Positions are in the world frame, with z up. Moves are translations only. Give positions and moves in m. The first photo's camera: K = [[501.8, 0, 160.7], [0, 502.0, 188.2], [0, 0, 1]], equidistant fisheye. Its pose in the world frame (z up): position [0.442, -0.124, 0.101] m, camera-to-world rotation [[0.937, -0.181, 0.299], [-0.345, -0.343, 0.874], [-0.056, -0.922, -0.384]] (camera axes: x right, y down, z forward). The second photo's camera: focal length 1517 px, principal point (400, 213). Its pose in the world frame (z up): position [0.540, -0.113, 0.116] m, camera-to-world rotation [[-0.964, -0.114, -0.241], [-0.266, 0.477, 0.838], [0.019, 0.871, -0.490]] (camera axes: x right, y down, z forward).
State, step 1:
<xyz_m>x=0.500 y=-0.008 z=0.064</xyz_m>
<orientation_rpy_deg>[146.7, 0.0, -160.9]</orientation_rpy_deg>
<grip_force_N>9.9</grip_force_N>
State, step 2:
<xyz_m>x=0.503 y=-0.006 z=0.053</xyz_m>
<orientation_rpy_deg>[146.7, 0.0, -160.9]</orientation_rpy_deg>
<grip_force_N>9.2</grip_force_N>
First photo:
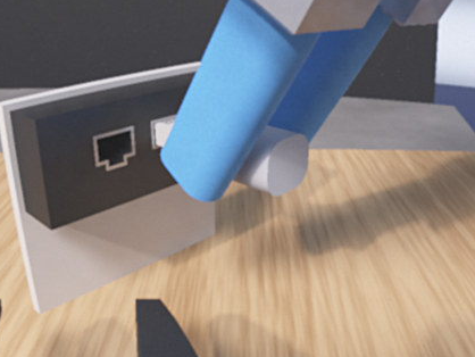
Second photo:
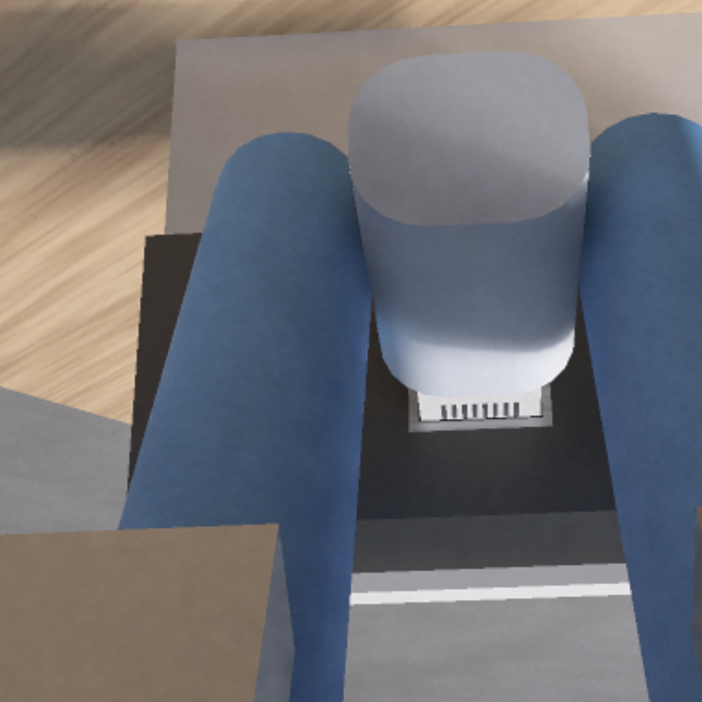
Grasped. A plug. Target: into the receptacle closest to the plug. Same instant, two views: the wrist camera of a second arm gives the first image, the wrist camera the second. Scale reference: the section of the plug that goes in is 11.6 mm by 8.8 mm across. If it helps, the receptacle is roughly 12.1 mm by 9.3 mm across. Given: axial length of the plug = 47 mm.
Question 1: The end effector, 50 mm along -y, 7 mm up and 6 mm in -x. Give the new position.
x=0.497 y=-0.056 z=0.060
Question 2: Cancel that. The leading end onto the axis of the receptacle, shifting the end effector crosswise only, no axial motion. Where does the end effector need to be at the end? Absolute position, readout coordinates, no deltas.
x=0.503 y=-0.006 z=0.053
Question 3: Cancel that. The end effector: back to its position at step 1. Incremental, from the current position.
x=-0.003 y=-0.002 z=0.011
